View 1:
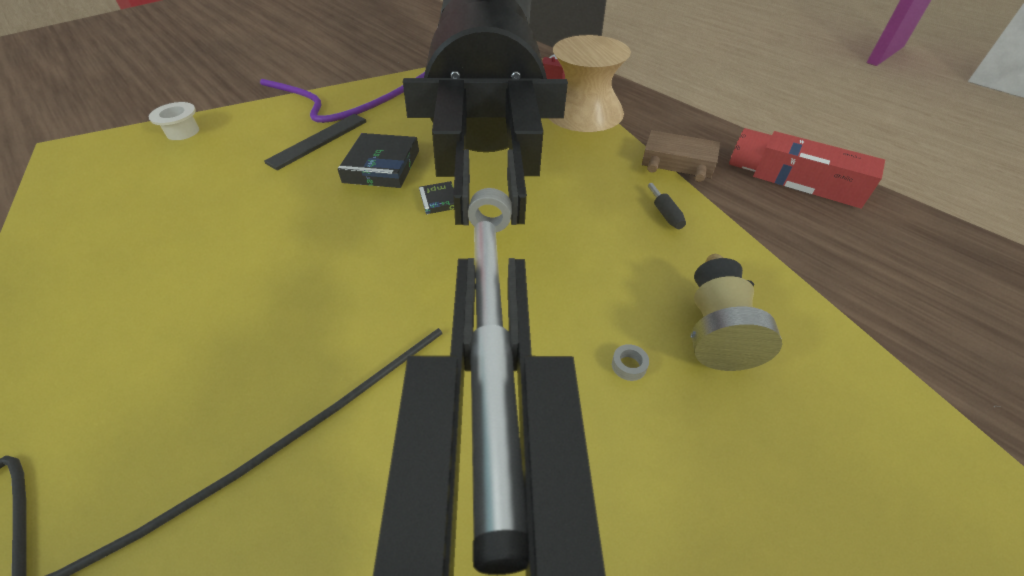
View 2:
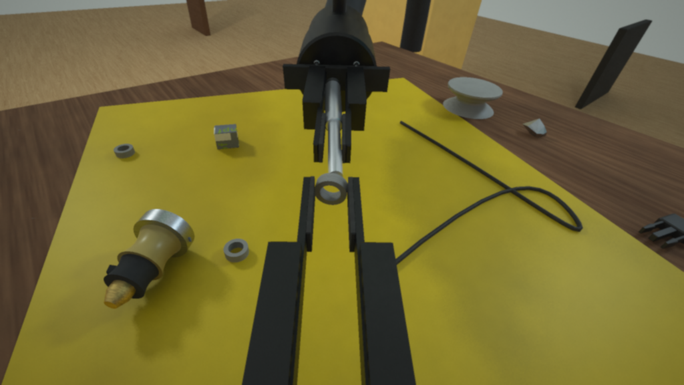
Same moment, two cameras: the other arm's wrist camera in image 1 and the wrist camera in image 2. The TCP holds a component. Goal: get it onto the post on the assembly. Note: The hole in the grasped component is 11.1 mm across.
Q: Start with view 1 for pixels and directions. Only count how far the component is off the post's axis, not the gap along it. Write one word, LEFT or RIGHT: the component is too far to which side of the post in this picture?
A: RIGHT
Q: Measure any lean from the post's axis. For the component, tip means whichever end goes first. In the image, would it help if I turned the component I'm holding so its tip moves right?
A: Yes
